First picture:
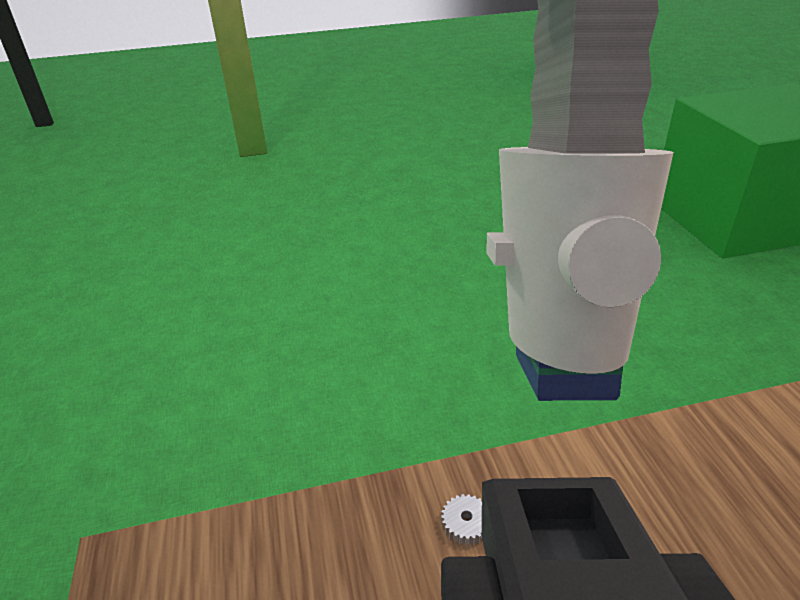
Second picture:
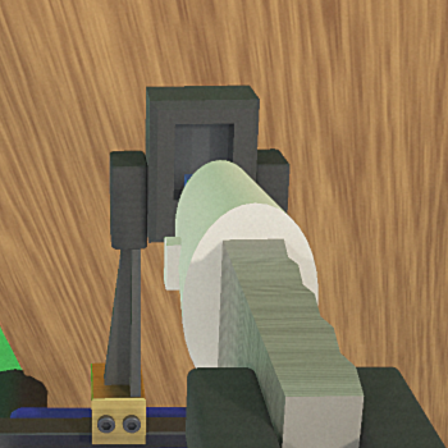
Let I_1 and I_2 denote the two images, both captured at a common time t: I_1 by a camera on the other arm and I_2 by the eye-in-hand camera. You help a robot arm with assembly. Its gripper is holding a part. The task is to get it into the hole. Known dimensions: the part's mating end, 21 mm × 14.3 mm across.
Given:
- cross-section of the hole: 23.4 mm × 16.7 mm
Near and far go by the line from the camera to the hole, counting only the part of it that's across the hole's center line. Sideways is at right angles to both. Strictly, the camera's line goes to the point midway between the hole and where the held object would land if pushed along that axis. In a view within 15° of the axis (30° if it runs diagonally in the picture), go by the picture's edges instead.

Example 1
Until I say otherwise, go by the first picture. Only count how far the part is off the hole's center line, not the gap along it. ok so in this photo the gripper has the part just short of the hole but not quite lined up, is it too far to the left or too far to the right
too far to the left

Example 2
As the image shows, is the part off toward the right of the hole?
No

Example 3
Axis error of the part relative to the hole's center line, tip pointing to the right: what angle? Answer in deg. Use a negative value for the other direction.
-1

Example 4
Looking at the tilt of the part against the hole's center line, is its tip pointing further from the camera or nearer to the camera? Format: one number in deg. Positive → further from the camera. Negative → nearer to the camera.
0

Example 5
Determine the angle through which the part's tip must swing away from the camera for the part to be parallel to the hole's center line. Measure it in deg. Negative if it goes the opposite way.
0

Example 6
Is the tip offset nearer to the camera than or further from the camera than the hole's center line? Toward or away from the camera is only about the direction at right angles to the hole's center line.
nearer
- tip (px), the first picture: (562, 378)
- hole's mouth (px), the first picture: (568, 520)
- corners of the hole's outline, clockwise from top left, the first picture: (517, 488), (592, 487), (630, 558), (539, 560)
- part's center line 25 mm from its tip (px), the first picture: (571, 248)
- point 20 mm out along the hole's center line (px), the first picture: (574, 431)
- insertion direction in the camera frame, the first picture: [0.02, 0.96, 0.27]
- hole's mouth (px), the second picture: (203, 162)
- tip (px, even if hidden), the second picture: (211, 211)
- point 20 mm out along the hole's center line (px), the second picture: (215, 191)
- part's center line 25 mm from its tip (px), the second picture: (232, 262)
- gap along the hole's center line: 31.2 mm
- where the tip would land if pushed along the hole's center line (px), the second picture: (193, 163)
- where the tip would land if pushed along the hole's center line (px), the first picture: (555, 521)
